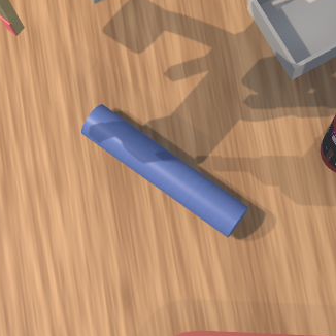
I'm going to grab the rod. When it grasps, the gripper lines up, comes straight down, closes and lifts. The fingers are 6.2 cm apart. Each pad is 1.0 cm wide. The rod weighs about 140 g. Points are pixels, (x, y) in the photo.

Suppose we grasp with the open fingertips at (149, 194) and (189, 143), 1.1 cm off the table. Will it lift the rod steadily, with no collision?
Yes
